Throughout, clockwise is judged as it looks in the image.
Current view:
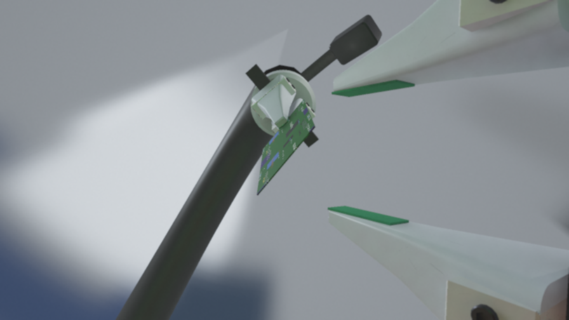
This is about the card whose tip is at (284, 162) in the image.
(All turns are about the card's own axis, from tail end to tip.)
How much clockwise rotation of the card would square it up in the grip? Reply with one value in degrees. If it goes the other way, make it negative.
12

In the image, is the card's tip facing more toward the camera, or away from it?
toward

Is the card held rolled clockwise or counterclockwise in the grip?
counterclockwise
